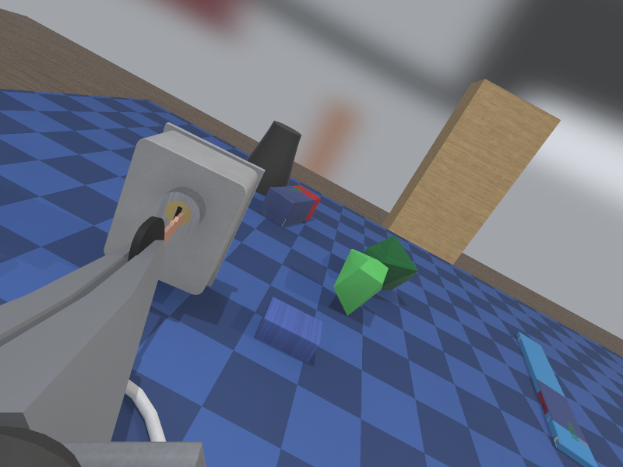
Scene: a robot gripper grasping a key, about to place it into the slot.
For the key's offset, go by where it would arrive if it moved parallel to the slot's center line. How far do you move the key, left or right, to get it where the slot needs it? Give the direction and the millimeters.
2.5 mm left

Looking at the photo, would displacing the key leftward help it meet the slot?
Yes

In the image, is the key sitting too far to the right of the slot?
Yes

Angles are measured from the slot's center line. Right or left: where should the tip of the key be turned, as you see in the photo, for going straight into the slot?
right

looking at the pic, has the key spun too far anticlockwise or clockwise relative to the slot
anticlockwise

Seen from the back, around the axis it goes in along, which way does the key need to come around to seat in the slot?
Clockwise

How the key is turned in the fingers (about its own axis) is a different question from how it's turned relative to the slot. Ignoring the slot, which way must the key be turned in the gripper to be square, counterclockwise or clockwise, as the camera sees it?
It must be turned counterclockwise in the gripper.
